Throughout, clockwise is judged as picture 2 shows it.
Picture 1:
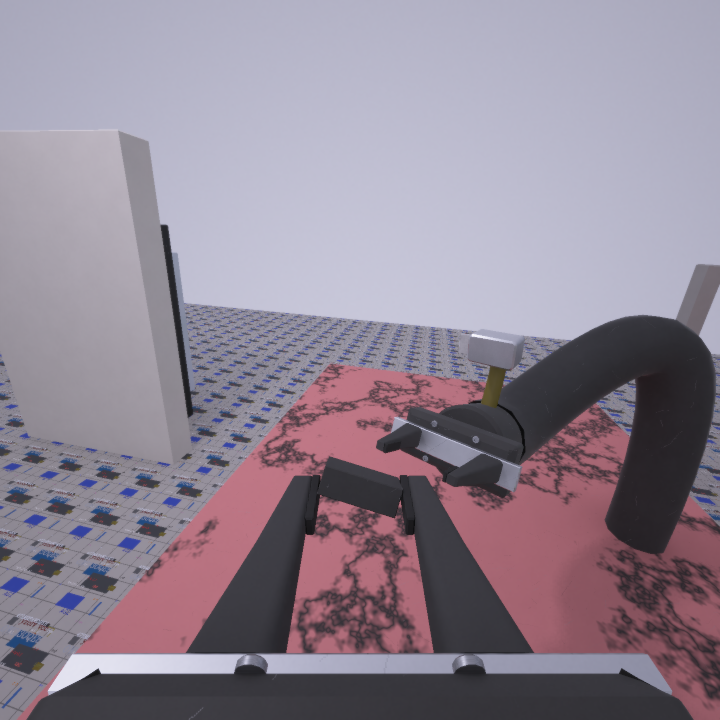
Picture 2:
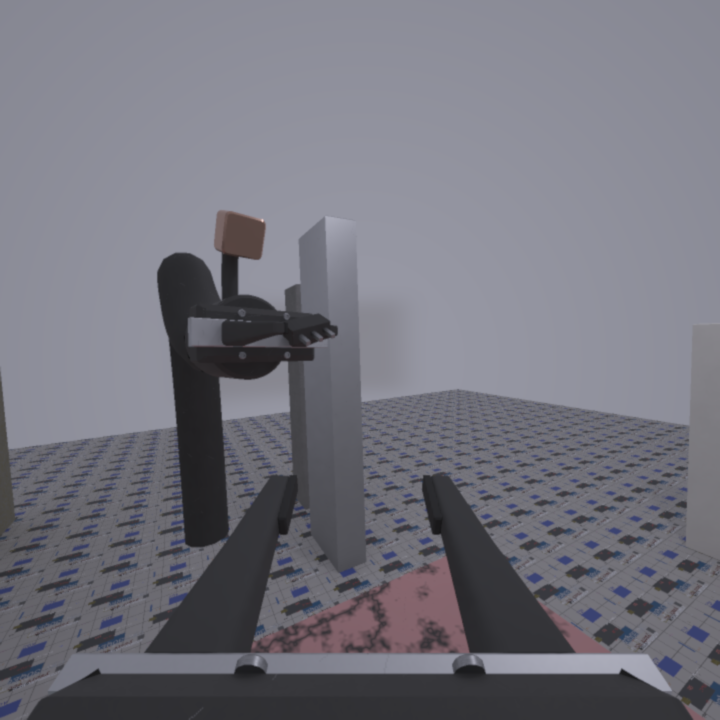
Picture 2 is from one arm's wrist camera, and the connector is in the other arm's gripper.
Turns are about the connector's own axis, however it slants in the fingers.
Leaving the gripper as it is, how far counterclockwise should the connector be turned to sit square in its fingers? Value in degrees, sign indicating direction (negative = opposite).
-17
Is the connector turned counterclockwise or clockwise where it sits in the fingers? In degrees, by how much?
counterclockwise, 17 degrees
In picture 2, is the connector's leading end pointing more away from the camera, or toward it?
toward
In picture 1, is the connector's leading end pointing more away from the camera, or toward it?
away
